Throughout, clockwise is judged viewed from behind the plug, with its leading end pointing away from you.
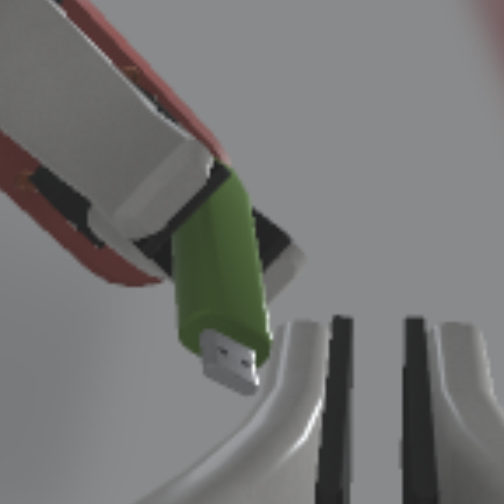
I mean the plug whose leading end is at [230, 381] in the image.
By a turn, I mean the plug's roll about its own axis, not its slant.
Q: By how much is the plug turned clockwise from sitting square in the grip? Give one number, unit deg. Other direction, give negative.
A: 15

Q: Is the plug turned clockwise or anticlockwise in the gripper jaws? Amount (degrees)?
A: Clockwise, 15°
